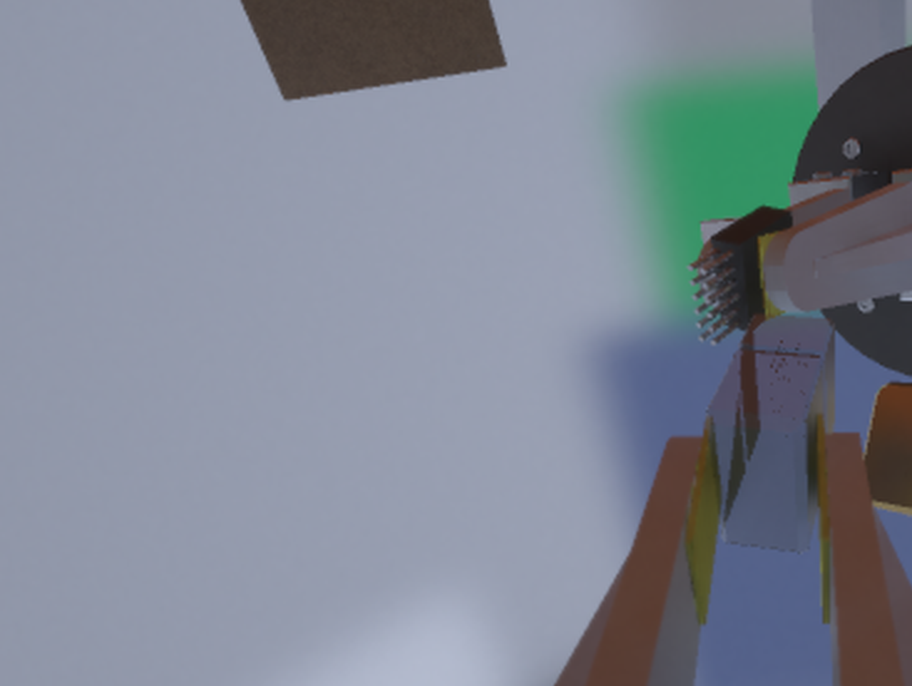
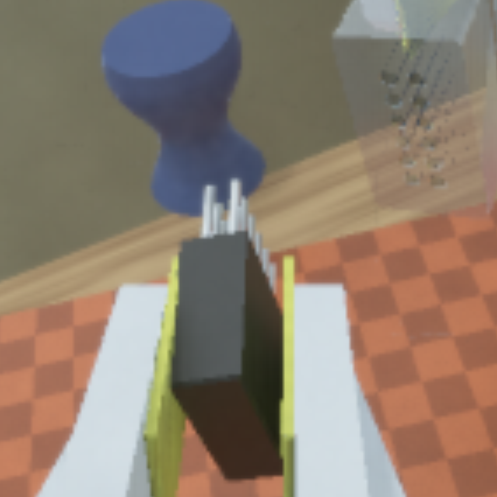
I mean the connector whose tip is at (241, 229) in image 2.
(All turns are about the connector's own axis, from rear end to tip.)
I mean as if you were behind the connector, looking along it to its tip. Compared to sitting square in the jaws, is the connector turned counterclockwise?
Yes

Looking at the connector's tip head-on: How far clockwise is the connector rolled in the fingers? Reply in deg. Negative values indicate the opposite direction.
14

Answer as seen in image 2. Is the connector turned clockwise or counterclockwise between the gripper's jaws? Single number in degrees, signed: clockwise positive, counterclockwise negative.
-14
